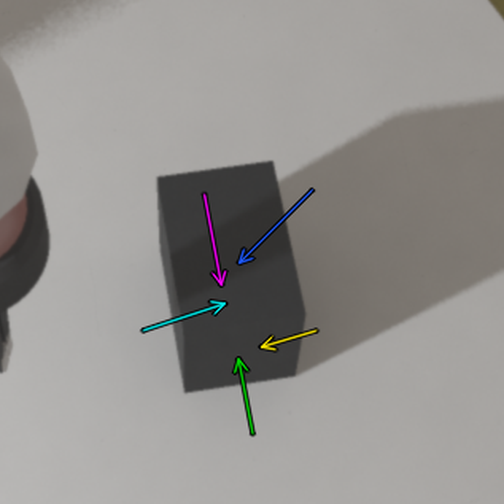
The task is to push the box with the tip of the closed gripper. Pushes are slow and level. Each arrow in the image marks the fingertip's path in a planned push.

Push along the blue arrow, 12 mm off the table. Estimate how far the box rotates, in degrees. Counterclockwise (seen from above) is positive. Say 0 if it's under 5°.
20
